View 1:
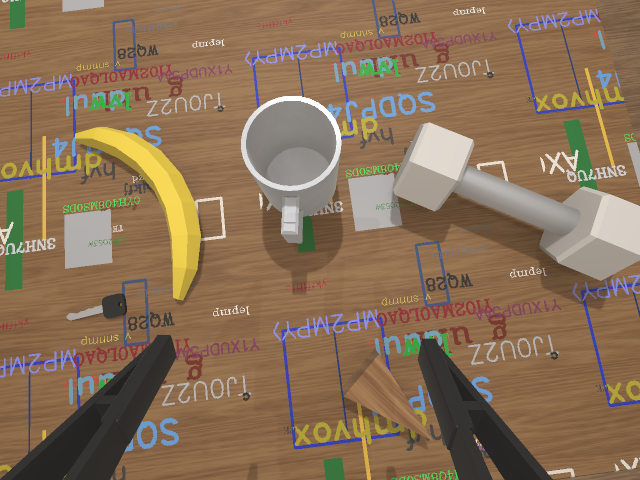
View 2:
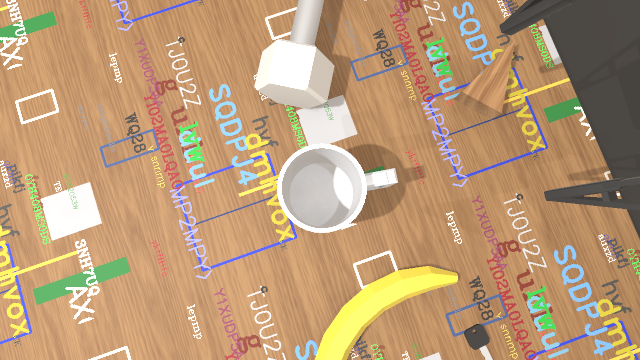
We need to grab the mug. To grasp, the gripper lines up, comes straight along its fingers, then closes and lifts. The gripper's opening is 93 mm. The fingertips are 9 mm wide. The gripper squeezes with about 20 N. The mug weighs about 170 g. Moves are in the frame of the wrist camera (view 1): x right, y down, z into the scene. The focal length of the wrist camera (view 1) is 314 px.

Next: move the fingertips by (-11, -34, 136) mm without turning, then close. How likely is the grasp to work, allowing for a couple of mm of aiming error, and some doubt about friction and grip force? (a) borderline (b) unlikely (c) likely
a
